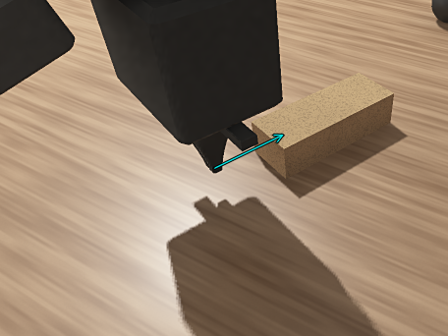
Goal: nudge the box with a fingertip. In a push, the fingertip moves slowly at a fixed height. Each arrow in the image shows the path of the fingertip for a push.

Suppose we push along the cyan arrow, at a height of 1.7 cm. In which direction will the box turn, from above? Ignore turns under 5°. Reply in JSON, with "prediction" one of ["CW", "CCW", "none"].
{"prediction": "none"}
